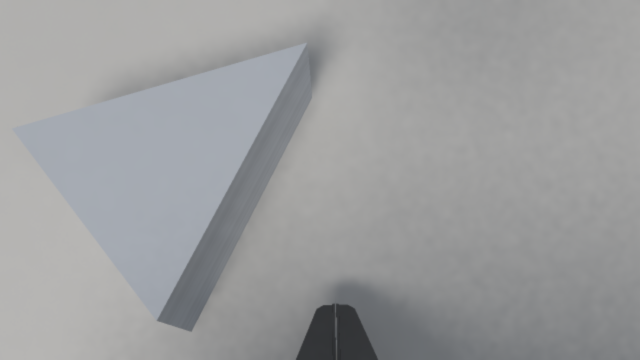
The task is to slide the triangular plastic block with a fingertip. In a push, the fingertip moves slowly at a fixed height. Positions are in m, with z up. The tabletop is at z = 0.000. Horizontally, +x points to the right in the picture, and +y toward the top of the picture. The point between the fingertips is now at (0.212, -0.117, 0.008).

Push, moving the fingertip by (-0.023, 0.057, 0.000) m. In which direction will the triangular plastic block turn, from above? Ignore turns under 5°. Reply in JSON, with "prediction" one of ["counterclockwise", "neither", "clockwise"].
{"prediction": "counterclockwise"}
